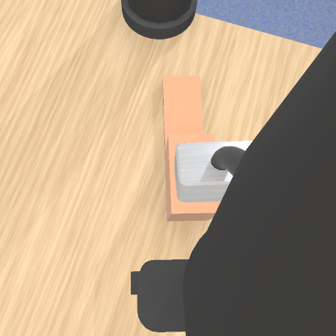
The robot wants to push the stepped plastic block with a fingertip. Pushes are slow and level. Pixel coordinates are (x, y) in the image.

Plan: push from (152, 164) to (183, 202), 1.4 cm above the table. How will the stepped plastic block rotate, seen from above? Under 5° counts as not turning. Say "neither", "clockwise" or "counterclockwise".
counterclockwise
